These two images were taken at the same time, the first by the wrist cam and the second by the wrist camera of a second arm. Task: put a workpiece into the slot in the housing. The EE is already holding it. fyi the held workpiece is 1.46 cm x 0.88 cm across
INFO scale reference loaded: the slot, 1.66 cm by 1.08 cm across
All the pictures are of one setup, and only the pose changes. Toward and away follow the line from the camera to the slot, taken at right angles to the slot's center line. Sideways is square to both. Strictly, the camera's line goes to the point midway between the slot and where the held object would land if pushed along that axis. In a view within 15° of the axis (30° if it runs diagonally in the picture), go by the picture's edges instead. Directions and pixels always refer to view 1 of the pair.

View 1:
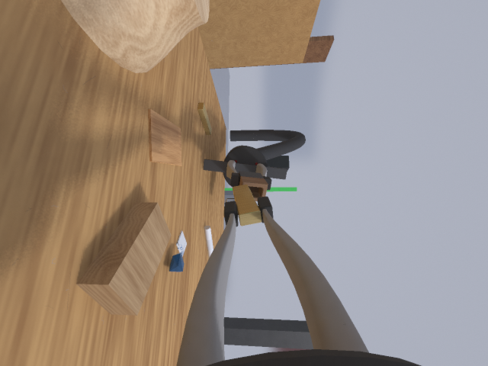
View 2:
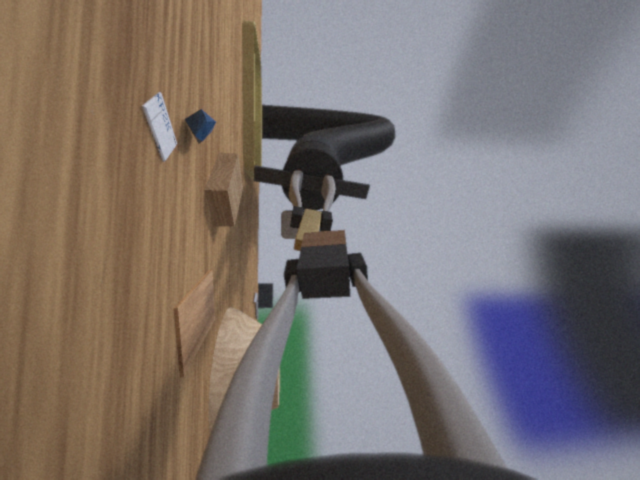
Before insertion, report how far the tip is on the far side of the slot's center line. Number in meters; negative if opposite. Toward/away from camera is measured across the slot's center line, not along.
-0.0081

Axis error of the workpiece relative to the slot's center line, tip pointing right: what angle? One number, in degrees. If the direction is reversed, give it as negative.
-1.9

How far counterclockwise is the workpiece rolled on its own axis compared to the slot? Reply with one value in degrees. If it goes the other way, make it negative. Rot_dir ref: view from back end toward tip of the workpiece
+16.1
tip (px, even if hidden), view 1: [240, 189]
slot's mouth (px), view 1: [253, 192]
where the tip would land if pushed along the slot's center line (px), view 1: [240, 188]

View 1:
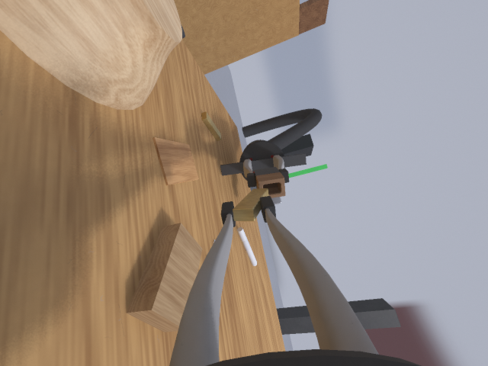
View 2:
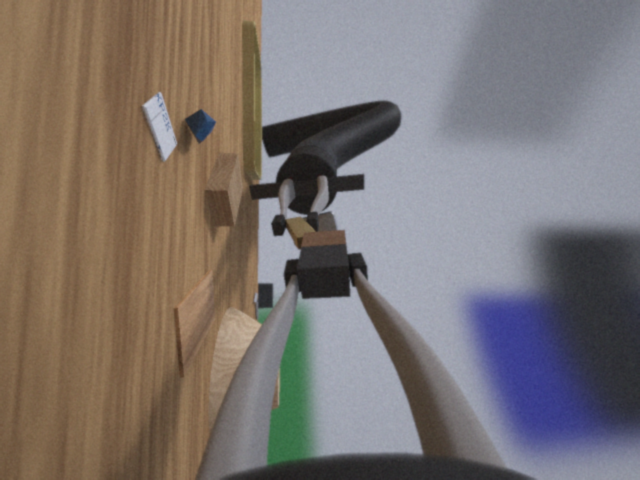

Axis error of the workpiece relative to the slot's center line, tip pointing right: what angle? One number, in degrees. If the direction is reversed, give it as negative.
+14.7

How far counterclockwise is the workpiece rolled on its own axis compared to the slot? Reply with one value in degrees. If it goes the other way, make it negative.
0.0
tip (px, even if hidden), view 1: [260, 192]
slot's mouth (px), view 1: [272, 188]
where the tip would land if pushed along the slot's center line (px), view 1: [260, 191]
